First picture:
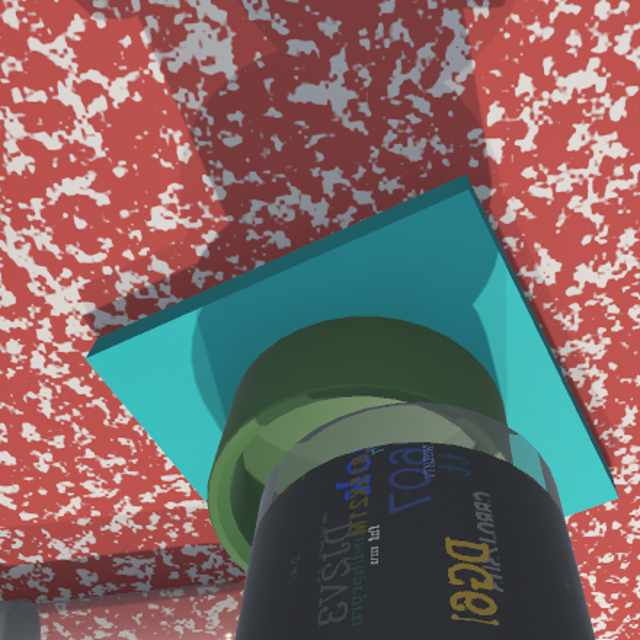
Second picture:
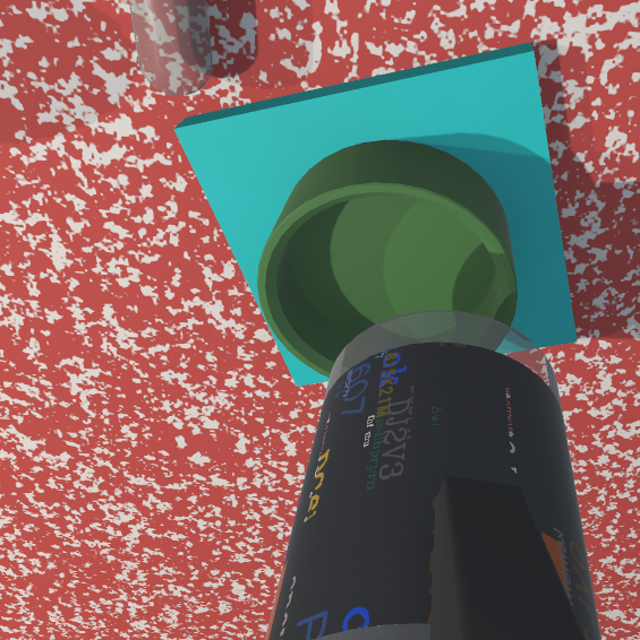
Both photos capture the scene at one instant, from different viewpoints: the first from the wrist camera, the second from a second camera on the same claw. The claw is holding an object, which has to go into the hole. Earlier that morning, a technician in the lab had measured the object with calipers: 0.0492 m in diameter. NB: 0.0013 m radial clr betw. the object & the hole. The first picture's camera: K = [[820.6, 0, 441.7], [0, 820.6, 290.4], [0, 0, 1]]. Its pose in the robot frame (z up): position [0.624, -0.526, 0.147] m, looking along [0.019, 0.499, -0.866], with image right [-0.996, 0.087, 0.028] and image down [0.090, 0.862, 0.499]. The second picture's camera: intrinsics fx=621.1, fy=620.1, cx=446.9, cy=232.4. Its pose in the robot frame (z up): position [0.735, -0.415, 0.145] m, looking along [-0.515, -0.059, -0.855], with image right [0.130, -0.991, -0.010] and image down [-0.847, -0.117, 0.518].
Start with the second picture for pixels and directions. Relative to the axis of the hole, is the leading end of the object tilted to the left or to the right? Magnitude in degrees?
0 degrees

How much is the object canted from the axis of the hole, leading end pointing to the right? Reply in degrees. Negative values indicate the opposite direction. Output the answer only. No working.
0

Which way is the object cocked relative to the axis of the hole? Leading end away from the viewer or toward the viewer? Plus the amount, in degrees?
Toward, 2 degrees

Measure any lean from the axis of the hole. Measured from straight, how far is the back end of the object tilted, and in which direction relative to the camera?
2°, away from the camera

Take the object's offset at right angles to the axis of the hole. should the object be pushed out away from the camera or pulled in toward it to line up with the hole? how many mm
pulled in toward the camera, 11.3 mm

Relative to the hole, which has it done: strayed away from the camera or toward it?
away

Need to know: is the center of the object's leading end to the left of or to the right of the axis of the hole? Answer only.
Right

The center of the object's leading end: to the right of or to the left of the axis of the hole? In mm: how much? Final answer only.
Right, 14.1 mm
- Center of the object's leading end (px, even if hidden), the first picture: [410, 512]
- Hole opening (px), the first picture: [363, 510]
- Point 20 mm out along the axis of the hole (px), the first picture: [357, 595]
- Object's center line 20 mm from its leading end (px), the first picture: [414, 613]
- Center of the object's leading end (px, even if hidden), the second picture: [443, 391]
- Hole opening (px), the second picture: [387, 299]
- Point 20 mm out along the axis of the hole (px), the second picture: [378, 359]
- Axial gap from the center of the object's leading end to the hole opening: 16.2 mm
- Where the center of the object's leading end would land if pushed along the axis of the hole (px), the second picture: [444, 341]
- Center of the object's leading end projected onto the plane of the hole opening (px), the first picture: [411, 447]

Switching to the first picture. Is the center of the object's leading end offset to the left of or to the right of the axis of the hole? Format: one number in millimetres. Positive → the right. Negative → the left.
8.4

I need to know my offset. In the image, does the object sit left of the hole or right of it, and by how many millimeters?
Right of it, 8.4 mm
